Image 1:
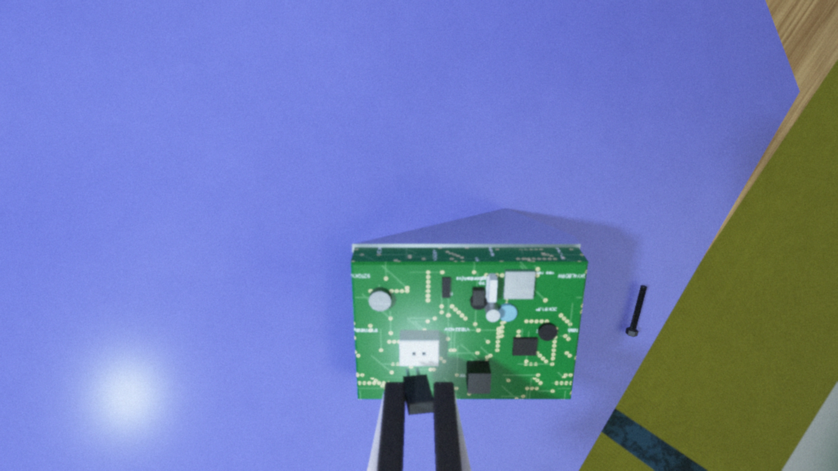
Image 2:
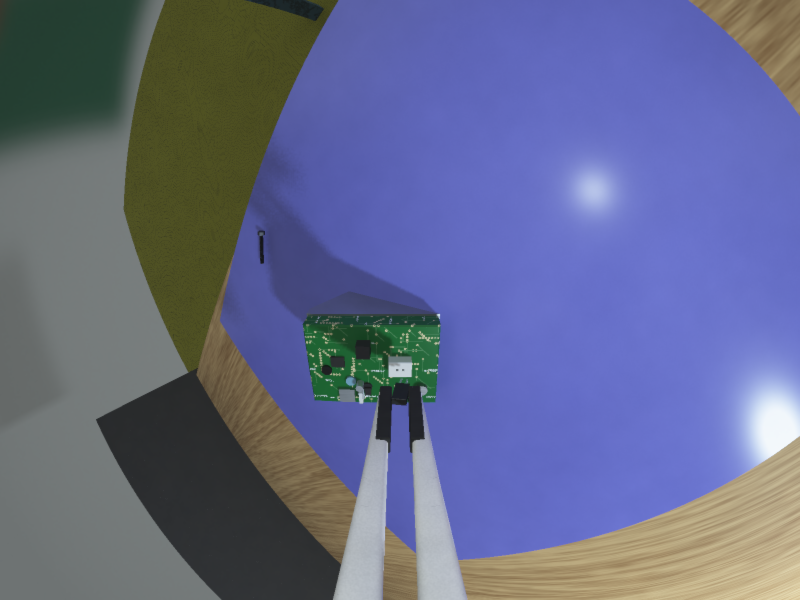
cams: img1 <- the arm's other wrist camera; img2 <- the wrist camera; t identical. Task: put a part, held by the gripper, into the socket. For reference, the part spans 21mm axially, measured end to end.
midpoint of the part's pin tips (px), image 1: [412, 369]
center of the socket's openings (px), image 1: [419, 353]
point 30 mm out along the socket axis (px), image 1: [419, 409]
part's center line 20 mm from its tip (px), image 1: [420, 406]
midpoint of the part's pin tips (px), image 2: [404, 379]
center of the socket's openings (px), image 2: [400, 370]
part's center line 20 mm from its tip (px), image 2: [399, 401]
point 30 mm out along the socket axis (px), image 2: [400, 401]
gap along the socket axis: 9.3 mm
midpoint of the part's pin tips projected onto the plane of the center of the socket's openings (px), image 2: [404, 370]
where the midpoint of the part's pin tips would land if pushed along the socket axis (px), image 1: [412, 353]

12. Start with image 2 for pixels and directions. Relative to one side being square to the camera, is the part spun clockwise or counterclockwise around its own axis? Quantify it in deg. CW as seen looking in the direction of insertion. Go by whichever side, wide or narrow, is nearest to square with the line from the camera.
Hard to tell from this view: probably between 17° clockwise and 21° counterclockwise. A closer look or another angle would help.

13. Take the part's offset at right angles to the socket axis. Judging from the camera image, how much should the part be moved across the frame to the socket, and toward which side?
2.5 mm toward the left

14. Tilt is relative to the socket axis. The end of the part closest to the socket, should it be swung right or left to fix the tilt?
It should be swung left.

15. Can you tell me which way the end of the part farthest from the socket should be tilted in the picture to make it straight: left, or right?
Right
